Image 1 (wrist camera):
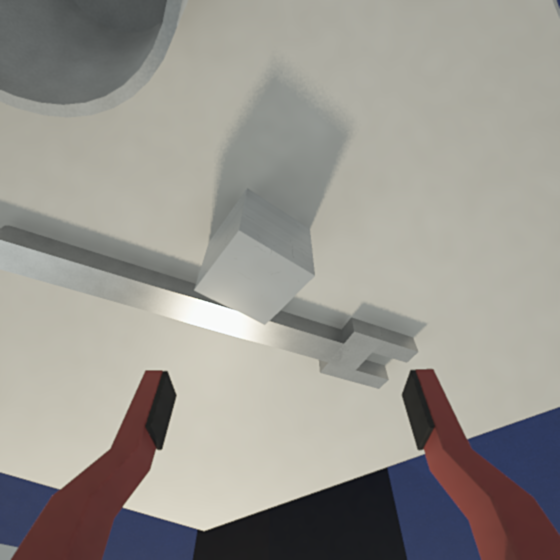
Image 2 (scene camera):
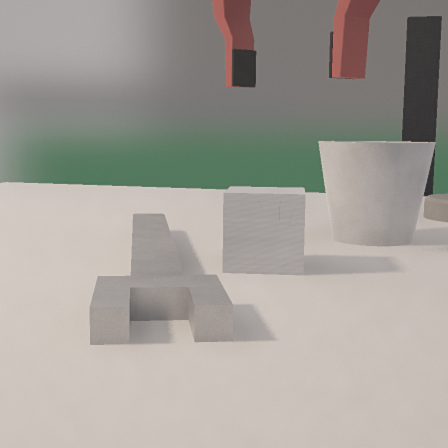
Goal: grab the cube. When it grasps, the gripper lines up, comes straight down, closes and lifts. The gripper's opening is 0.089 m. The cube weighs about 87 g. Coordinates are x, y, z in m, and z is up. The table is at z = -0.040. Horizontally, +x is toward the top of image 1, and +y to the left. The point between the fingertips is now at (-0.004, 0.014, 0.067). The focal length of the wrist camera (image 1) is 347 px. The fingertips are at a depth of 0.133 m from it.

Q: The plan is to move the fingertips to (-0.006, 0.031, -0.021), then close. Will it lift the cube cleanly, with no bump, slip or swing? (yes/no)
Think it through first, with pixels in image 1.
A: Open fingertips: (182, 254) and (334, 252)
Their height above the table: 0.019 m
Way in: clear.
The fingers overlap it by 0.027 m from their tips.
Width at the pads: 0.063 m
Once gripped, the pads press on it head-on.
Weight: about 87 g
Center of mass: (256, 257), 0.000 m horizontally from the middle of where it's gripped
The pads can hold that.
Answer: yes
